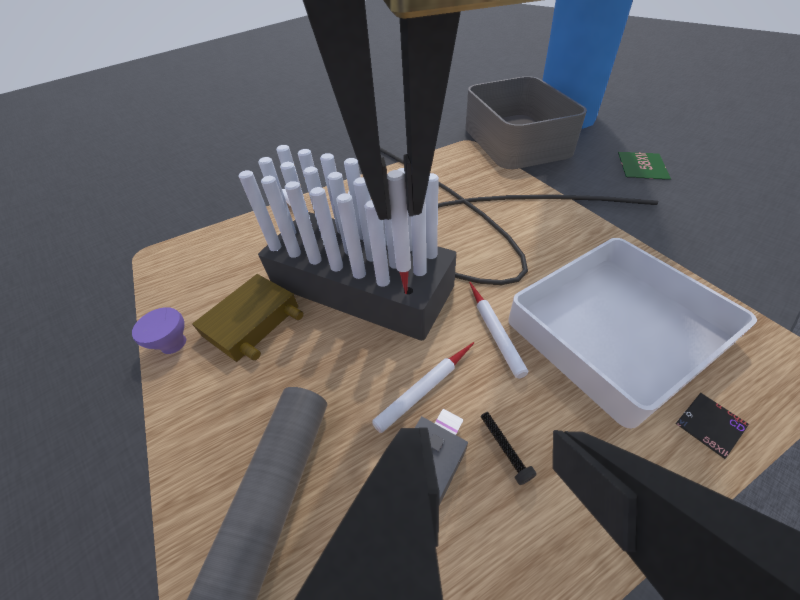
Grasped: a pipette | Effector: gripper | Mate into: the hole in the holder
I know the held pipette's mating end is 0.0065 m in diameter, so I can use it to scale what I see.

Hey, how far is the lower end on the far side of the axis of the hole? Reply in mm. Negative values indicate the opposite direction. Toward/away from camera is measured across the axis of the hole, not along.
-3.5
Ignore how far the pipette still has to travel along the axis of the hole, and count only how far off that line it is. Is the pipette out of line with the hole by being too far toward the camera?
Yes
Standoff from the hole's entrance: 1.3 mm
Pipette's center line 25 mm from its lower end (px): (403, 266)
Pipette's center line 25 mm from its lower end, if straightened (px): (404, 266)
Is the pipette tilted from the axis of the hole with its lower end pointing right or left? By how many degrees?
0.6 degrees right
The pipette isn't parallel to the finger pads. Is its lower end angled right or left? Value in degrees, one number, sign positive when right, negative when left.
0.7
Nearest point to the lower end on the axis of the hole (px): (408, 289)
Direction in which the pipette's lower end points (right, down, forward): [0.07, 0.66, 0.75]
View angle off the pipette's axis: 42.4 degrees
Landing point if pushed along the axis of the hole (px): (406, 294)
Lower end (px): (406, 293)
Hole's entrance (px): (408, 290)
